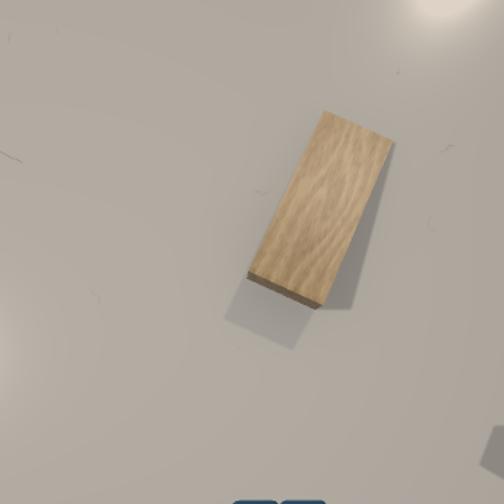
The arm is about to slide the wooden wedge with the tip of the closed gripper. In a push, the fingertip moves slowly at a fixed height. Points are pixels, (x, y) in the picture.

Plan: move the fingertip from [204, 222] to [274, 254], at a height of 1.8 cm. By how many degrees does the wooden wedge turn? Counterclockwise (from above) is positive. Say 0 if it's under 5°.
19
